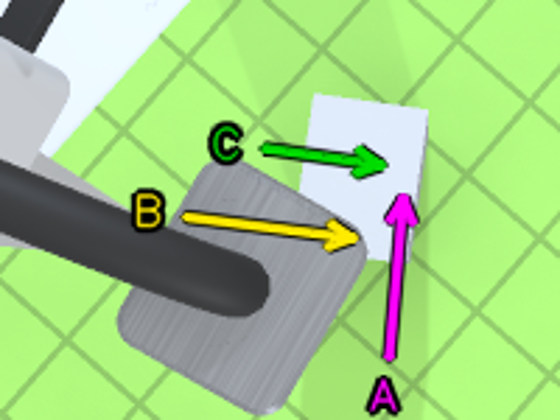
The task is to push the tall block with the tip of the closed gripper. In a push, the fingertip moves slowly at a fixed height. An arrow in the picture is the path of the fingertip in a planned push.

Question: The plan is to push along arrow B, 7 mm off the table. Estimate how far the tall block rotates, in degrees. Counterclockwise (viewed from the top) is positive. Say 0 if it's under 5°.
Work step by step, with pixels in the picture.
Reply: The push goes from (186, 217) to (352, 238).
In the picture, it goes mostly right.
The center of mass is at (366, 185). Projected to the push's height, it's at (370, 191).
The push's line passes below the center of mass.
Pushing right, below the center of mass, turns it counterclockwise.
Answer: 22
